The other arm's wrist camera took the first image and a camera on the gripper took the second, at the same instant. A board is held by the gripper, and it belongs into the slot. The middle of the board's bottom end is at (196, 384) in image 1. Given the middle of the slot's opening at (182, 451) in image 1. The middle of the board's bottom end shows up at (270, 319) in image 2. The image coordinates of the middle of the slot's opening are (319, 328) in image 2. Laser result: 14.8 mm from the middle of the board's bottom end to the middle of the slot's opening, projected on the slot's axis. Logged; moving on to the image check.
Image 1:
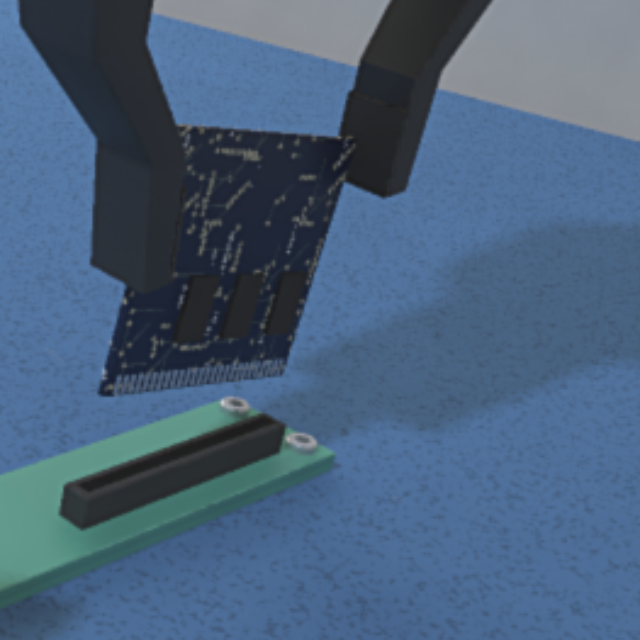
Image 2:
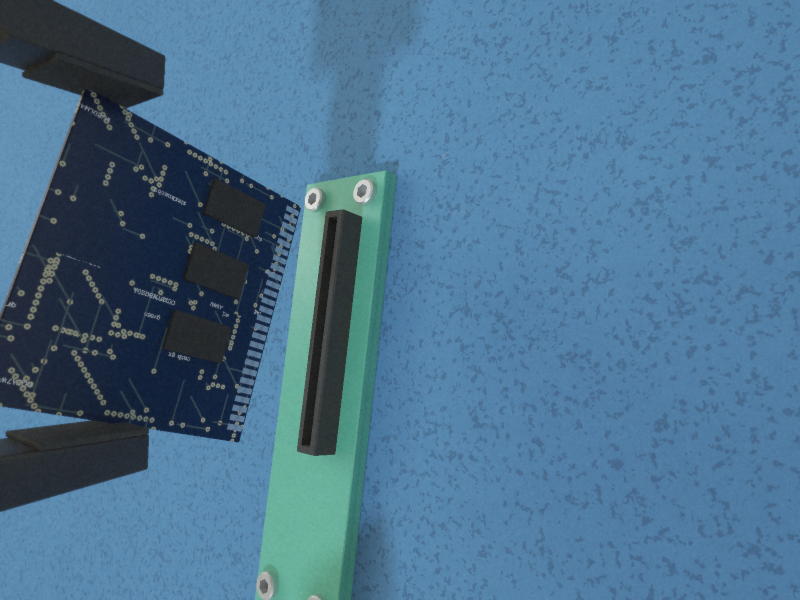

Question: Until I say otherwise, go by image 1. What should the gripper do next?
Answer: Swing the board's tail end 3° left and 8° closer to the camera, pivoting on its leading end. Move the board 0.7 mm closer to the camera. Then push it straight in.
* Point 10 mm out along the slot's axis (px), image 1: (192, 407)
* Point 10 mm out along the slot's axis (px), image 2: (288, 323)
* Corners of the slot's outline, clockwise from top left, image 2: (328, 217), (337, 216), (309, 447), (301, 445)
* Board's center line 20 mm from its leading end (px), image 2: (191, 291)
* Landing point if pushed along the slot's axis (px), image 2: (318, 327)
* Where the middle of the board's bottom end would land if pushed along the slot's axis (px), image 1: (181, 450)
